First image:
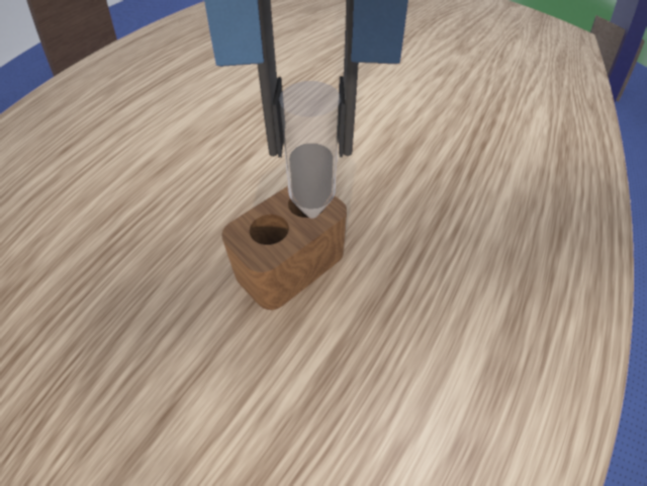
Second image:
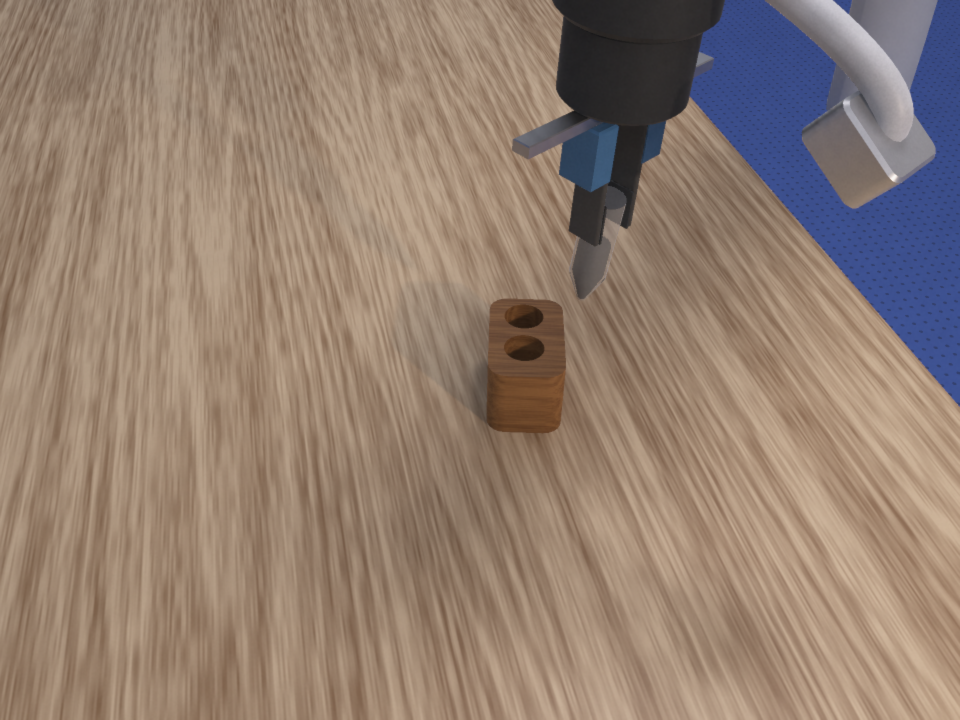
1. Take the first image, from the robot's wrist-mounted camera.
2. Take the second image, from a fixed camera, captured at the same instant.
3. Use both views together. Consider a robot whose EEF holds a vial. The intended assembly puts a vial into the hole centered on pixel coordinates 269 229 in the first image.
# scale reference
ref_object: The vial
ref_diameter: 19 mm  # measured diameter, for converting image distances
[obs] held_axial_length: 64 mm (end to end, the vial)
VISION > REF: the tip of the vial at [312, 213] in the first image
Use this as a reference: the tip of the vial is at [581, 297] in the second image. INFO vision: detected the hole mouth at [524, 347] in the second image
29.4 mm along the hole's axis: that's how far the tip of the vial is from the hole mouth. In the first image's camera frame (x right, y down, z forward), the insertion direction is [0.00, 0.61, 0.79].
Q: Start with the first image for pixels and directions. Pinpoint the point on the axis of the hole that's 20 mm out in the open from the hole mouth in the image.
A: [264, 203]
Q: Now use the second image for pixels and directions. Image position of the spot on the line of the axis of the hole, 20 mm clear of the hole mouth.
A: [525, 318]
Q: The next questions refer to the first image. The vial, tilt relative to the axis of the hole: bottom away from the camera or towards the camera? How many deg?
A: 8° away
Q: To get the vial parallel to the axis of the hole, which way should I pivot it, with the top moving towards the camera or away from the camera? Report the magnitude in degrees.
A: 8° away
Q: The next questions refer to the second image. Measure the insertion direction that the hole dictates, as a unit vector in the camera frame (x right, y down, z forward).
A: [-0.02, 0.76, 0.65]
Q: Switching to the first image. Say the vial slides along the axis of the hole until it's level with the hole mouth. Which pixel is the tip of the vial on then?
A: [313, 253]
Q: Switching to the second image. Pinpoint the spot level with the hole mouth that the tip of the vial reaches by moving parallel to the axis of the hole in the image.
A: [576, 341]
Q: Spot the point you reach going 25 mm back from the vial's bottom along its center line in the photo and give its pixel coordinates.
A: [590, 260]
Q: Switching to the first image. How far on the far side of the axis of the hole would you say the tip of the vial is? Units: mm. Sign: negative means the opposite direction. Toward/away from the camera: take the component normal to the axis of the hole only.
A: -19.1
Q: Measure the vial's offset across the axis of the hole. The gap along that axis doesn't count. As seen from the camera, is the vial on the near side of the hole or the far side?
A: near
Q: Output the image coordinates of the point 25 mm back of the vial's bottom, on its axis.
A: [311, 177]
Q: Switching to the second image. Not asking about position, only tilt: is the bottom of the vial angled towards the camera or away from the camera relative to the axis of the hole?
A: away
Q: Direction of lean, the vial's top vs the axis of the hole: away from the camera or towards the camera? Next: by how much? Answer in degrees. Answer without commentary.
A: 5° towards
